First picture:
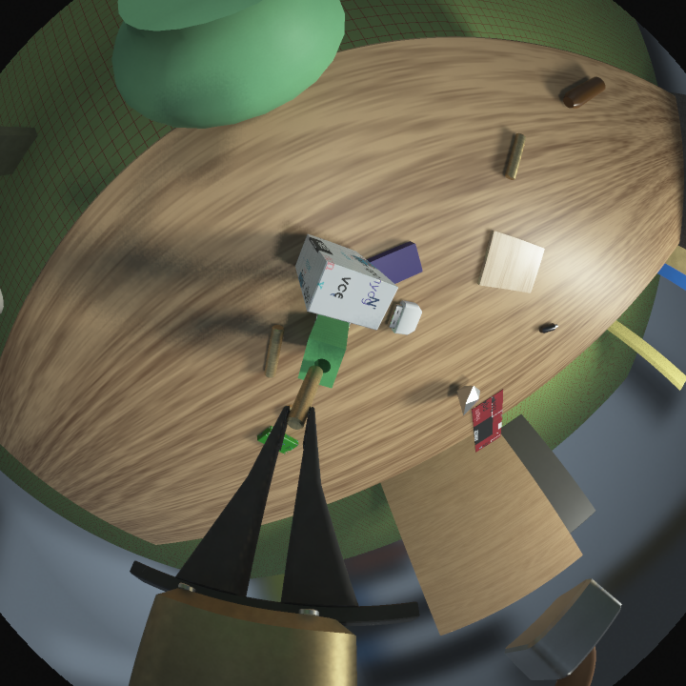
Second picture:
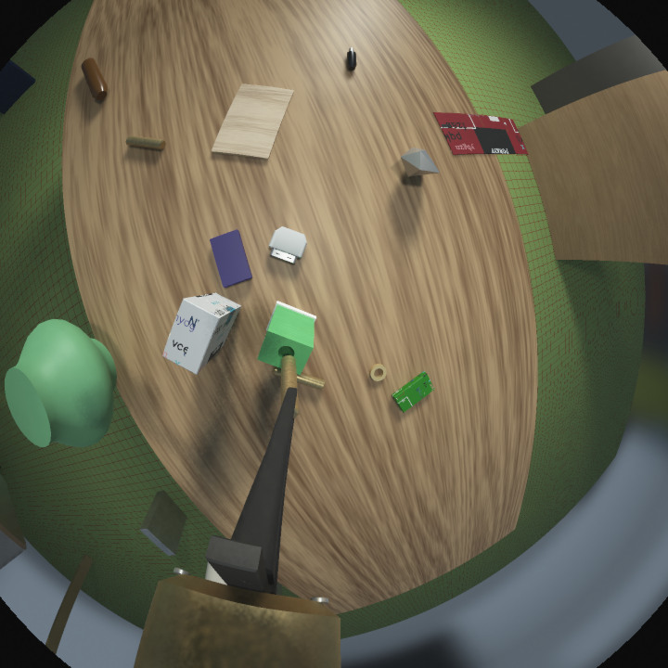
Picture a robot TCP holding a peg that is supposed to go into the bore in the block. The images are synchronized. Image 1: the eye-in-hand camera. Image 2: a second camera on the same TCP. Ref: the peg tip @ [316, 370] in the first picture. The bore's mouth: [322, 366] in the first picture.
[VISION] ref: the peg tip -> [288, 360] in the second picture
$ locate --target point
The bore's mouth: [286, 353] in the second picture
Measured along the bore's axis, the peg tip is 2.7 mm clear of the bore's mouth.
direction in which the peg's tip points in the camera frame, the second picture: [-0.14, -0.56, 0.81]
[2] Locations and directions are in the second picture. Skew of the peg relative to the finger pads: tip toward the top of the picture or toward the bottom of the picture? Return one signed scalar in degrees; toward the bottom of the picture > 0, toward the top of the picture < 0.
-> -10
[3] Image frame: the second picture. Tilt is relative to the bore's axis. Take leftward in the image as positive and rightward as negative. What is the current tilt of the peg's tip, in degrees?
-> 7°
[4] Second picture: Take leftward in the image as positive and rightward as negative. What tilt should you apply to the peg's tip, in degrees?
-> -7°
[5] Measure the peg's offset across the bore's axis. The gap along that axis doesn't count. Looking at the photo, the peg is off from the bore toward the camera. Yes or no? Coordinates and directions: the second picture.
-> No
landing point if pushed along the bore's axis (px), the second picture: [288, 357]
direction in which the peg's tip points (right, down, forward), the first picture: [0.18, -0.54, 0.82]
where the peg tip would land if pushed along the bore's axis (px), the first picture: [316, 368]
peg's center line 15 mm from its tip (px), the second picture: [288, 374]
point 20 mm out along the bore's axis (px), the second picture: [283, 369]
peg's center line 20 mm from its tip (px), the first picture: [308, 390]
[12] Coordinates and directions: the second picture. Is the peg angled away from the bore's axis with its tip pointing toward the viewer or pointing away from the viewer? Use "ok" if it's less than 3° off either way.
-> toward
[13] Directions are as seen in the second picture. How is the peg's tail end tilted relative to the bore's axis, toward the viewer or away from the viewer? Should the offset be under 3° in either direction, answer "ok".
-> away
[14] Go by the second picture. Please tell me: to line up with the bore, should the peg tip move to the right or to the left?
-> left
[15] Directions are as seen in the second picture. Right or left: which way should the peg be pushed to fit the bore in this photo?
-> It should be pushed to the left.
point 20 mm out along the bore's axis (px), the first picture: [318, 383]
